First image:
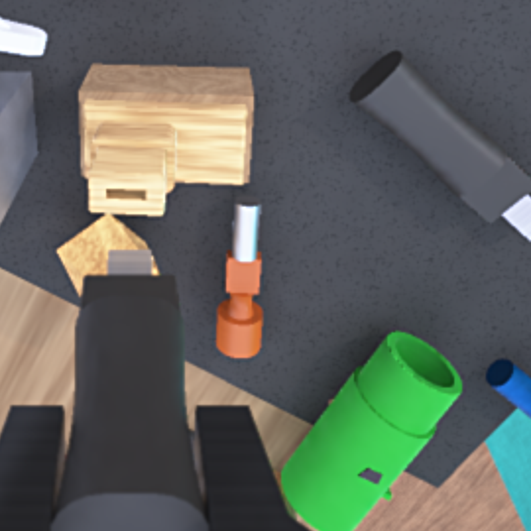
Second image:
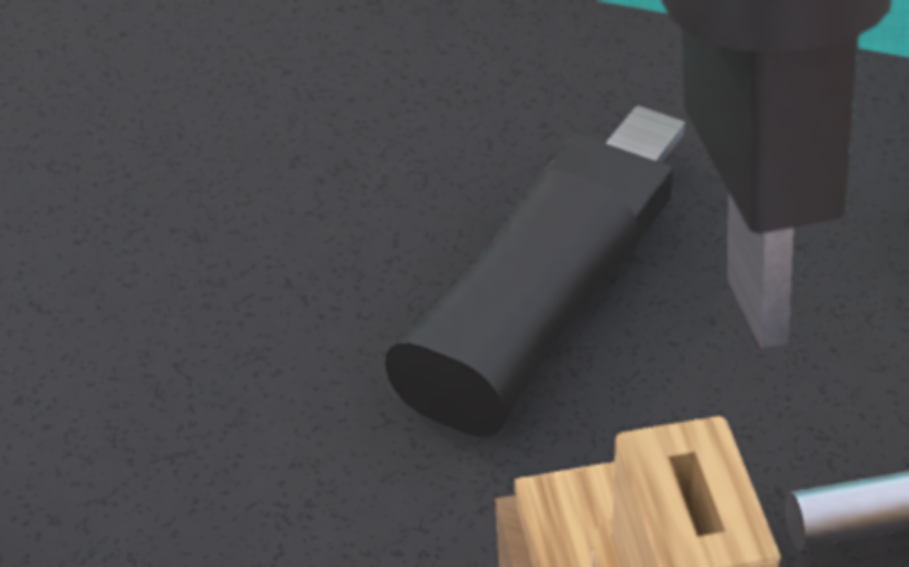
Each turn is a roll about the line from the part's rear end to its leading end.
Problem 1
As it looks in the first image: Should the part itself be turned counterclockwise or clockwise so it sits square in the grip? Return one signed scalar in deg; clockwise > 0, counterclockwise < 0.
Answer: 0.0
